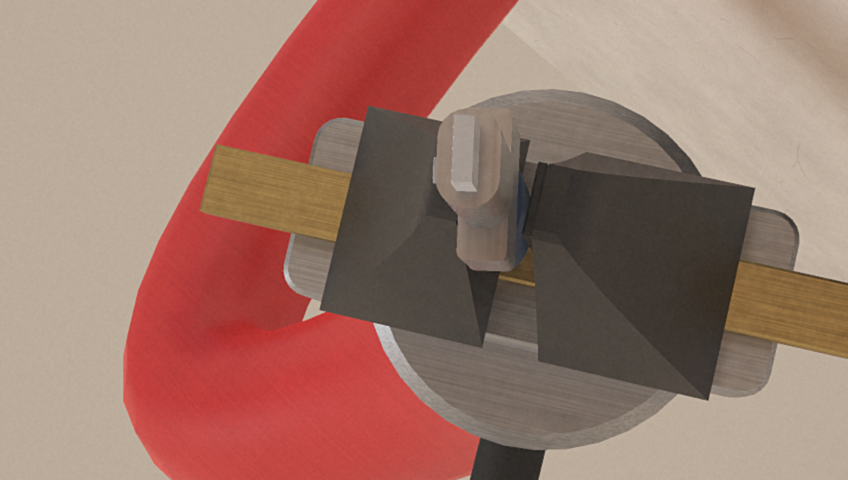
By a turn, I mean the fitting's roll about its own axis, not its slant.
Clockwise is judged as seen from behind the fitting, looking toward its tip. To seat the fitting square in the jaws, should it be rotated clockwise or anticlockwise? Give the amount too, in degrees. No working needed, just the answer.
11 degrees anticlockwise
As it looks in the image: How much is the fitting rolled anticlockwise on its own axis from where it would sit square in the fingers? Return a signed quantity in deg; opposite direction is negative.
11
